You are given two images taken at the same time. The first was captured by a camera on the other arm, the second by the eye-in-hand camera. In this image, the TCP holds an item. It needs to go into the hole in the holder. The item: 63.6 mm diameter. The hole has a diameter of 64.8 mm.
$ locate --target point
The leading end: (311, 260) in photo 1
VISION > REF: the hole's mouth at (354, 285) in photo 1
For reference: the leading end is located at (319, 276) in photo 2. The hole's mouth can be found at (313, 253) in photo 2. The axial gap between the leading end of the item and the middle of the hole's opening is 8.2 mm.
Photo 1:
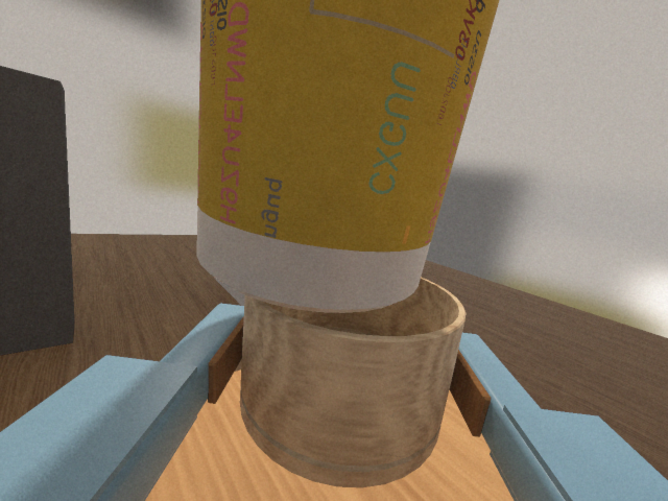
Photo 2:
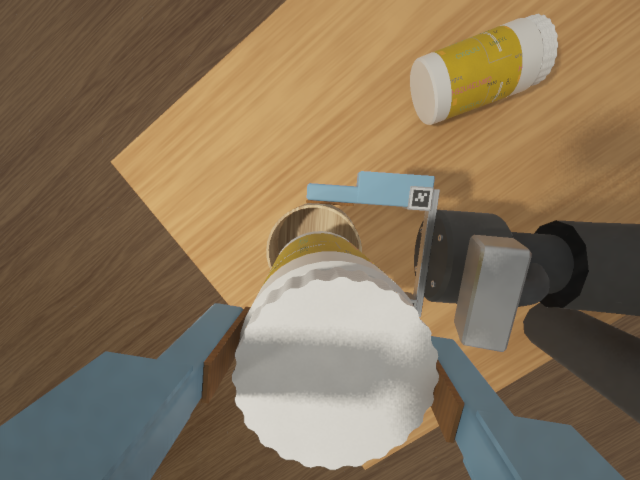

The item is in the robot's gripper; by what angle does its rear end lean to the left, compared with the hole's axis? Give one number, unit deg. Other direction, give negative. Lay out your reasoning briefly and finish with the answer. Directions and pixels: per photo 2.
Leading end at (319, 276)
50 mm back along its center line: (324, 302)
If it were straight, that would be at (314, 307)
The difference has a component of 8.6 px to the right
At about 1.97 px/mm, that's 8.6 / 1.97 = 4.4 mm
Its rear end leans asin(4.4 / 50) = 5° that way, so its leading end points to the left
Final answer: -5

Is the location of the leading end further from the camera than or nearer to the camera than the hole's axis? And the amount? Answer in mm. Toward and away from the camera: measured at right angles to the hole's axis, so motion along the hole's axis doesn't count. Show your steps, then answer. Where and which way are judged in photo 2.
Photo 2: leading end at (319, 276), hole at (313, 253)
Photo 1: leading end at (311, 260), hole at (354, 285)
Let g be the gap along the axis, d the offset away from photo 2's camera, and s the offset to the right in photo 2
s ≈ 7.7 mm
In photo 2 it looks 14.1 mm out along the axis: 0.24 g + 0.97 d - 0.08 s = 14.1
In photo 1 it looks 5.7 mm out along the axis: 0.95 g + 0.03 d - 0.32 s = 5.7
Solving: g = 8.2 mm, d = 13.1 mm
Final answer: 13.1 mm further

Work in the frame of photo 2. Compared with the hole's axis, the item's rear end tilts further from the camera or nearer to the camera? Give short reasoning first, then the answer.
Leading end at (319, 276)
50 mm back along its center line: (324, 302)
If it were straight, that would be at (314, 307)
The difference has a component of 6.6 px nearer to the camera
At about 1.84 px/mm, that's 6.6 / 1.84 = 3.6 mm
Its rear end leans asin(3.6 / 50) = 4° that way, so its leading end points further from the camera
Final answer: nearer
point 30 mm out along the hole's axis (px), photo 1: (366, 193)
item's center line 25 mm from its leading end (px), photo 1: (324, 177)
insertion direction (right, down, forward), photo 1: [-0.11, 0.97, 0.21]
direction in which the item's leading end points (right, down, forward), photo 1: [-0.16, 0.94, 0.31]
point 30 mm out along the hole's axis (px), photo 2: (310, 264)
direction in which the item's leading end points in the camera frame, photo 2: [-0.05, -0.14, 0.99]
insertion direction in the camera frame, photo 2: [0.05, -0.18, 0.98]
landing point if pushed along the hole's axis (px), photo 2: (320, 273)
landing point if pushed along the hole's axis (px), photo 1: (309, 285)

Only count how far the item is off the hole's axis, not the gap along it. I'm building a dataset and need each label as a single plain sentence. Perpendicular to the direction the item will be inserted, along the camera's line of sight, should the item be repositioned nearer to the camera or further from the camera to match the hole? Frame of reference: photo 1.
It should be repositioned further from the camera.
